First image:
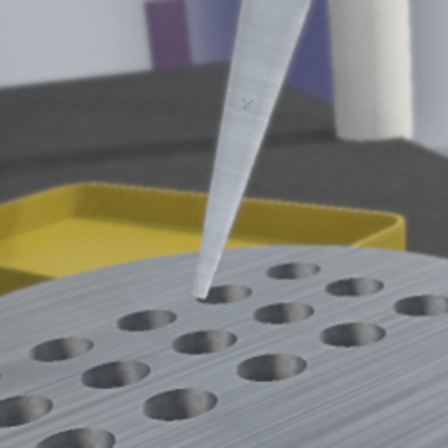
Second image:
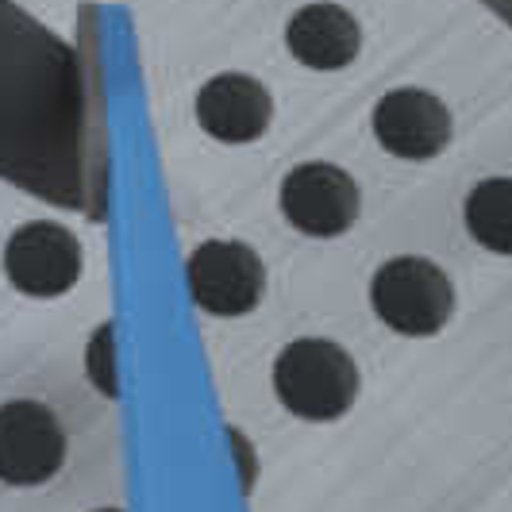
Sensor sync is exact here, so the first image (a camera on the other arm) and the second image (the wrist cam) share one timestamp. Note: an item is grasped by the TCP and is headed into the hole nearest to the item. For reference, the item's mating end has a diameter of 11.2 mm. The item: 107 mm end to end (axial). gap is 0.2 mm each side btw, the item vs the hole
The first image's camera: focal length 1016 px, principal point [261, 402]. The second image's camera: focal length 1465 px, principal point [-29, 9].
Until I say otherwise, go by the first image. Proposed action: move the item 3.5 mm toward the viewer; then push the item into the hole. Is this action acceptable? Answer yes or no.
No. That move goes the wrong way. Swing the item's top 21° to the left and 5° toward the viewer, pivoting on its tip. Move the item 3.5 mm away from the viewer. Then guide it straight in.
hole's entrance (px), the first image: [203, 341]
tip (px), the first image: [199, 296]
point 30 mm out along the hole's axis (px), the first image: [183, 169]
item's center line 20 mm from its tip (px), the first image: [229, 178]
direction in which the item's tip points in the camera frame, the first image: [-0.26, 0.92, 0.30]
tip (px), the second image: [225, 233]
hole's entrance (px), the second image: [224, 276]
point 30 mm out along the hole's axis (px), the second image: [244, 210]
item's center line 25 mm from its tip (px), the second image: [169, 197]
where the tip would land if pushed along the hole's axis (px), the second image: [220, 253]
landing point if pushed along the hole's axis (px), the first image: [205, 348]
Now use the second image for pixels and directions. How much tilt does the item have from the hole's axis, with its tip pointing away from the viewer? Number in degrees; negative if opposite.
13
